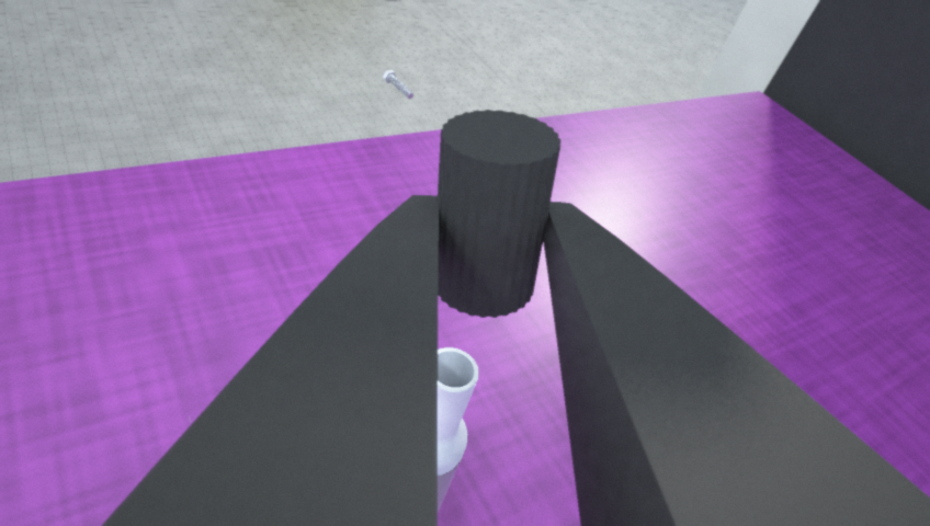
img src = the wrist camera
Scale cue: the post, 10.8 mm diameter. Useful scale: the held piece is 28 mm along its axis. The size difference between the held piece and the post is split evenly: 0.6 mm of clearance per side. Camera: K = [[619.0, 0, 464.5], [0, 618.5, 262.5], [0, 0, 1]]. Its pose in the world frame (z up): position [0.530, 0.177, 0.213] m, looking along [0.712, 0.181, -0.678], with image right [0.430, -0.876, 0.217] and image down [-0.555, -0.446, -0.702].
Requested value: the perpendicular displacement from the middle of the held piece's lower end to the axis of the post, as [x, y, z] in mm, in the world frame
[-0.2, 0.1, 0.0]
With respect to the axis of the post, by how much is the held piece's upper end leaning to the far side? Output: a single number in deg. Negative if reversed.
+4
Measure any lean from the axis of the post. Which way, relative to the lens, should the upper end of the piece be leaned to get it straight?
Toward the lens
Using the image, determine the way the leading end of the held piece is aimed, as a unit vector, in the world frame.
[-0.03, -0.18, -0.98]
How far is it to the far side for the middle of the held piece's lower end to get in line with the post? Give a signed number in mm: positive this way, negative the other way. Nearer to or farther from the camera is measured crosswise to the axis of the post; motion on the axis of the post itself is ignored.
0
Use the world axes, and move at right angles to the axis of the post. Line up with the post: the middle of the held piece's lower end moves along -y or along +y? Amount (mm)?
0 mm
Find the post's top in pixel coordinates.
(452, 368)
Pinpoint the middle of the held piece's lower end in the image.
(483, 283)
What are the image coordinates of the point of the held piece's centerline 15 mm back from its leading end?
(492, 210)
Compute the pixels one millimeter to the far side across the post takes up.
4.0
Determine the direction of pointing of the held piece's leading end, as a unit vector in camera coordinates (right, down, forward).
[-0.07, 0.79, 0.61]
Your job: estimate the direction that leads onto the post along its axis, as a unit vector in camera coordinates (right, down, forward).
[-0.22, 0.70, 0.68]
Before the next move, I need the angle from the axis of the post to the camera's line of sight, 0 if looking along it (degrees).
38
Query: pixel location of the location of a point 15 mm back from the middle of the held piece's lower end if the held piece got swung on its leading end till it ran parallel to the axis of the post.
(506, 217)
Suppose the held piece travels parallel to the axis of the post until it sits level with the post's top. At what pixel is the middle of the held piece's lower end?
(453, 368)
